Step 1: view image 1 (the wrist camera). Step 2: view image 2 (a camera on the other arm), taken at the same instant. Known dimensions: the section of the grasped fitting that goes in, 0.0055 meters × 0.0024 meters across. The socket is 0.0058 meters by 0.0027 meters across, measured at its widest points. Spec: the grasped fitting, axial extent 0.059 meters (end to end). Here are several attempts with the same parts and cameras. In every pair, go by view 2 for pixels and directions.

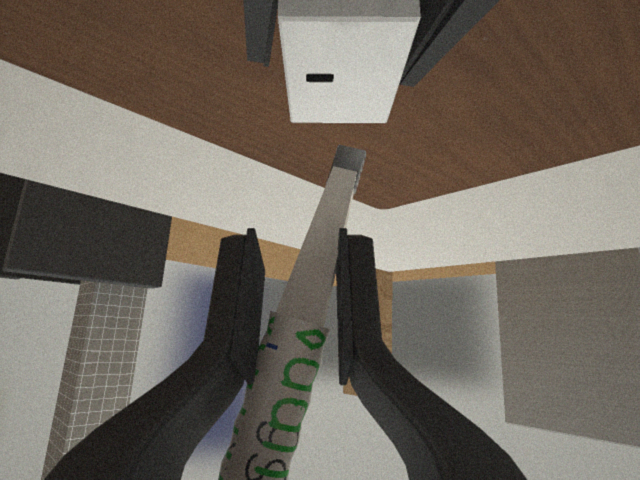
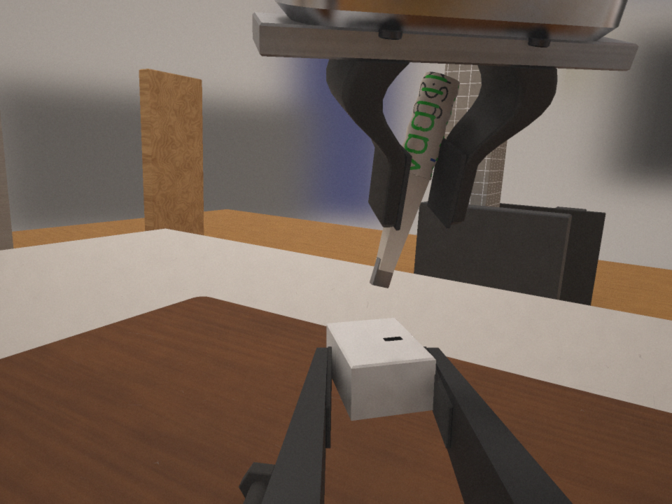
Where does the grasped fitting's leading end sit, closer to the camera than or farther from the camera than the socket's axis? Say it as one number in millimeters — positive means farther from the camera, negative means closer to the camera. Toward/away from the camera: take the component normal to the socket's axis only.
-5.4
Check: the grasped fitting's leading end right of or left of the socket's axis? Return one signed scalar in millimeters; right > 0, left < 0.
-4.5
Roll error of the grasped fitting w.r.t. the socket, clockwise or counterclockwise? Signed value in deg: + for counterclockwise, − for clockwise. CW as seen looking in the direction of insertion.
5
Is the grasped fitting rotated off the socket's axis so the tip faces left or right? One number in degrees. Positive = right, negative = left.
-15
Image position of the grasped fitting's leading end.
[378, 285]

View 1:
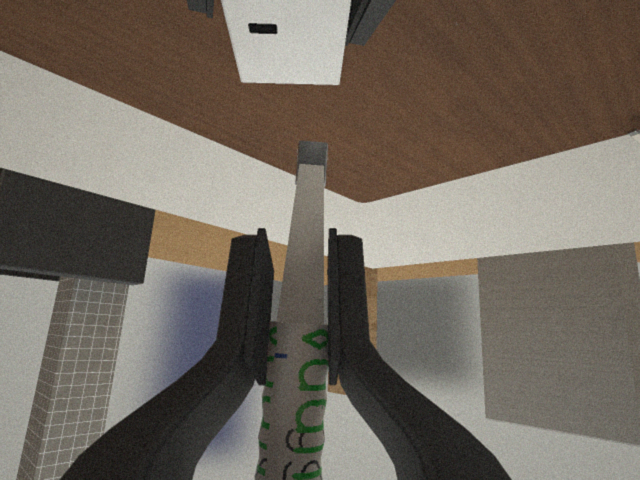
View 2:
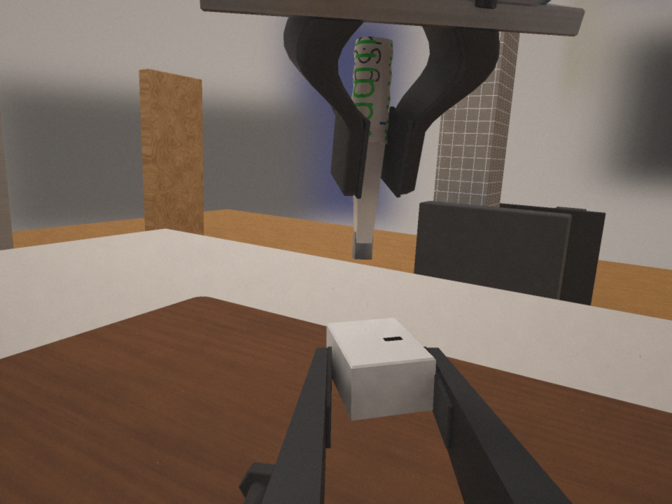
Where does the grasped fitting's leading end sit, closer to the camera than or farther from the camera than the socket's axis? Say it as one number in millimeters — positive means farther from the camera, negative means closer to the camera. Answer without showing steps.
-3.7
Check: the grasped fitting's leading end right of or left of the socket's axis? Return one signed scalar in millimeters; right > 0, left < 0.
-9.6
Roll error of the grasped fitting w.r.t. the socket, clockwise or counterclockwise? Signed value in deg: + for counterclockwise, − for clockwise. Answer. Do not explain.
-1
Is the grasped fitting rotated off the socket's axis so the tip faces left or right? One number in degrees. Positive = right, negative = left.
-2
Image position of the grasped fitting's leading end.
[361, 258]

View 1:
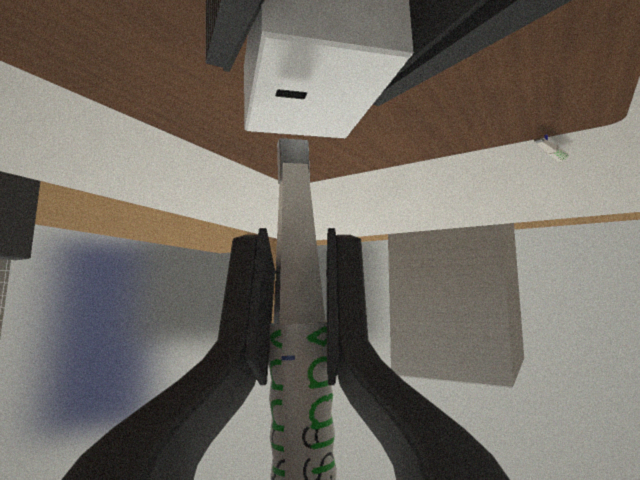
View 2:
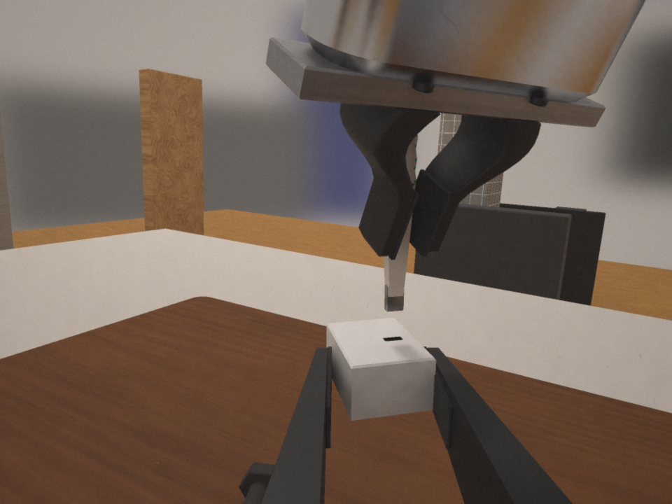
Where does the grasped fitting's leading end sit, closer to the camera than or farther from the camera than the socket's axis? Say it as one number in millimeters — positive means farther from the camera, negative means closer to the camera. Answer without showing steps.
0.0
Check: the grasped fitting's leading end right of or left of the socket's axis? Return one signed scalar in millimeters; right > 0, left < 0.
0.0
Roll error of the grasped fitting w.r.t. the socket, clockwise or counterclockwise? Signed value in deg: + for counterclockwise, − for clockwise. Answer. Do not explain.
0
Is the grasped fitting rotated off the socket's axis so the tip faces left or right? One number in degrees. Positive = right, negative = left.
0
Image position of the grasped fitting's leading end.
[393, 309]
